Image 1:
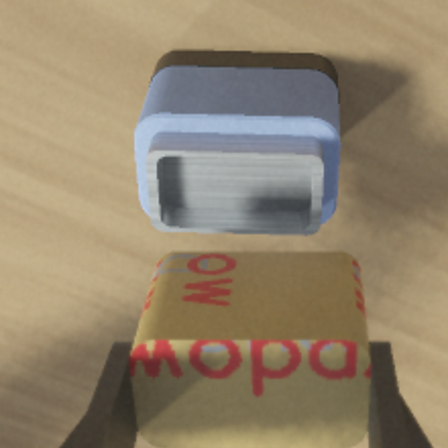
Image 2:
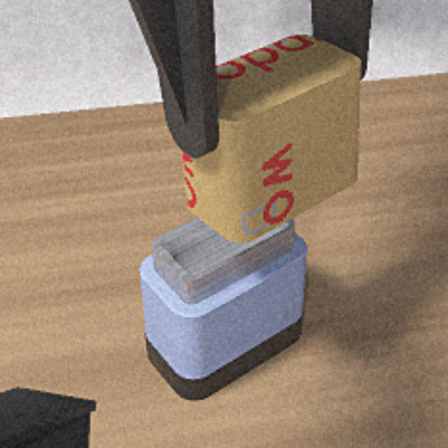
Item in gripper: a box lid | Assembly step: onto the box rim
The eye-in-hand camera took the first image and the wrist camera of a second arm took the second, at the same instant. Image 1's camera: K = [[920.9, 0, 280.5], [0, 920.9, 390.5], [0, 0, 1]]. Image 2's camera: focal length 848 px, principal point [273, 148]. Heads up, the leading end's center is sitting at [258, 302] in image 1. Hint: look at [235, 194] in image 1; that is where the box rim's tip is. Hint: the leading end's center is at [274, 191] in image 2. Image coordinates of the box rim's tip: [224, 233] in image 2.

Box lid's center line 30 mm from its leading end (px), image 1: [251, 396]
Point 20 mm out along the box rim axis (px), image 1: [228, 250]
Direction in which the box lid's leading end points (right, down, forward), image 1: [0.02, -0.58, 0.82]
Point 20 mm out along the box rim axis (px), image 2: [224, 170]
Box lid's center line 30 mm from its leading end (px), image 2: [269, 75]
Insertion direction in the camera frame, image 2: [-0.03, 0.79, 0.61]
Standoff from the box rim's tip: 19 mm
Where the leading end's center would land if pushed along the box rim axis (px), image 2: [271, 250]
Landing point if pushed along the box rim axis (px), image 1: [262, 247]

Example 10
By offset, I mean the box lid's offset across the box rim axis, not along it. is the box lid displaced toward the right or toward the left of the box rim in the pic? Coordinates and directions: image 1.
toward the right

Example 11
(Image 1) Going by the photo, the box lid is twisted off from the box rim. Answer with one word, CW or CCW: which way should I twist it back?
CW

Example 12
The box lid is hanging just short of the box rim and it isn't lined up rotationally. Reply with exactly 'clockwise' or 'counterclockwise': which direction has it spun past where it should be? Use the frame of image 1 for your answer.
counterclockwise

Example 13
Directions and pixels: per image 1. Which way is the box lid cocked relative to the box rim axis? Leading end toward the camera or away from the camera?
Away

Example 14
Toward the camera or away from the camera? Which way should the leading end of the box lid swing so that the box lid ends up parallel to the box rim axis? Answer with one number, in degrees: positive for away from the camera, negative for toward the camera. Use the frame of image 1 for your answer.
-6

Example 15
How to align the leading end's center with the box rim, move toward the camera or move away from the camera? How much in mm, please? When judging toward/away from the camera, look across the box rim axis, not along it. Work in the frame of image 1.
Toward, 11 mm

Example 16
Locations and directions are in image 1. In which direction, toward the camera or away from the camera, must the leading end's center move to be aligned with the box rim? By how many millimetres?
Toward, 11 mm

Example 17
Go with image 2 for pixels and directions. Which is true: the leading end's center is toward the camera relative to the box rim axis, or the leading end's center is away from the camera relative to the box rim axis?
Toward

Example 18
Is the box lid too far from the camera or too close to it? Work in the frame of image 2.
Too close to the camera, by 6 mm.

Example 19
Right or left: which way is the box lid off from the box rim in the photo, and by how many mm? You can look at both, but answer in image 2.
Right, 12 mm
